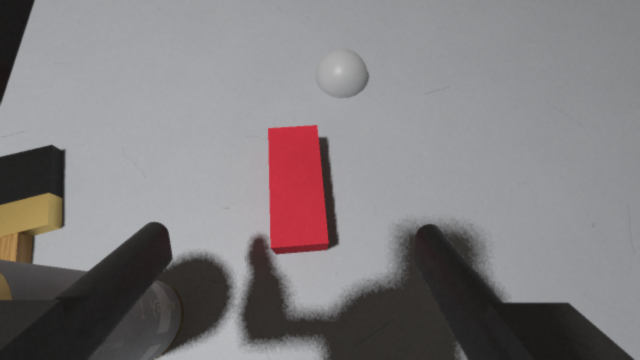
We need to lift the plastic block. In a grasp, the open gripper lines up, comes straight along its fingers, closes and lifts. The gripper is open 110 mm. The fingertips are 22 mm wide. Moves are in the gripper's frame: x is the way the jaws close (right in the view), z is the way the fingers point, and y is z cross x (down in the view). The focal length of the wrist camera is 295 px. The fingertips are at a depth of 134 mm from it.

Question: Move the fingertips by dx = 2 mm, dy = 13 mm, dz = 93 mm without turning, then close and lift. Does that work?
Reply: Yes.

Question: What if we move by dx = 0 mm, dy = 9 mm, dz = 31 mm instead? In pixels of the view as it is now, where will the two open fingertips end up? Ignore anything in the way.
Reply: (199, 229) and (395, 230)

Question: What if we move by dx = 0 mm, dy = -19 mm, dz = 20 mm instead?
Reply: (185, 189) and (405, 191)

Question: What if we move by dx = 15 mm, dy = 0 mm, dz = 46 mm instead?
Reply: (233, 204) and (414, 206)

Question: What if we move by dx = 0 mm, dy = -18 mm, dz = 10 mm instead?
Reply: (176, 198) and (411, 200)

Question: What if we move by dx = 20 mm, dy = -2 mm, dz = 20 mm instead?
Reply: (227, 220) and (440, 222)

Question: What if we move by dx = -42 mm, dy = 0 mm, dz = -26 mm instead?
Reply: (24, 277) and (323, 279)

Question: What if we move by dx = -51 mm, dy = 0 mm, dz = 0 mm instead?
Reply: (57, 242) and (301, 244)

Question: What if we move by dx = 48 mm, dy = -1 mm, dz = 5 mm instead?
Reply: (280, 236) and (512, 238)
